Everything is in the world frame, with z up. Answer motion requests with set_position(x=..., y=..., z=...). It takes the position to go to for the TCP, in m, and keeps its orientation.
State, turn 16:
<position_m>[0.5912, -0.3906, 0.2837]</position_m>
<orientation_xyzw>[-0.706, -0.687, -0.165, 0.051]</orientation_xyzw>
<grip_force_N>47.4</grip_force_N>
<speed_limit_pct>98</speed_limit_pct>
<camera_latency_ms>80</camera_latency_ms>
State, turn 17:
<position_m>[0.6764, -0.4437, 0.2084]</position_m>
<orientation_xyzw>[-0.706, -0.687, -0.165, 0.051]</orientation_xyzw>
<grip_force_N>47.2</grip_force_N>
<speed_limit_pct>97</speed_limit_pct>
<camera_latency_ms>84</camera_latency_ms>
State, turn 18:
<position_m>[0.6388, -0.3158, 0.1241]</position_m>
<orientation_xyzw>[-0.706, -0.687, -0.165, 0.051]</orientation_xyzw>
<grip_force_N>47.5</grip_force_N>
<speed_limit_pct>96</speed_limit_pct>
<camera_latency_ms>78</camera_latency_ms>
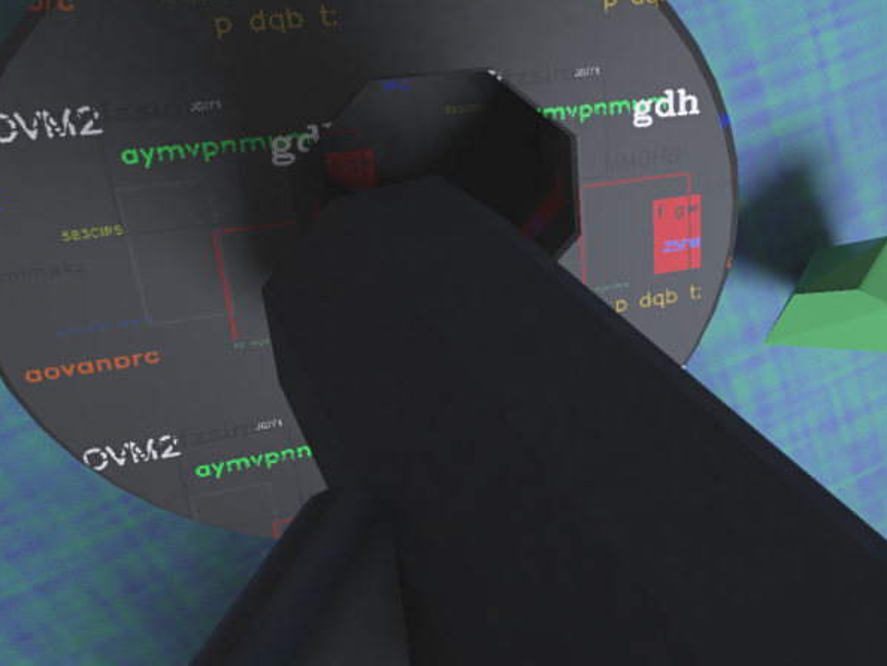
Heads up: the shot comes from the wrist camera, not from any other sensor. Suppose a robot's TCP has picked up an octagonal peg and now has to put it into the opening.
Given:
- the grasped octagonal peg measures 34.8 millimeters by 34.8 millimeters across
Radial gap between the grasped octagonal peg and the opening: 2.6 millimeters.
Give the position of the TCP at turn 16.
[0.5912, -0.3906, 0.2837]
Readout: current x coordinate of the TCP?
0.6388 m
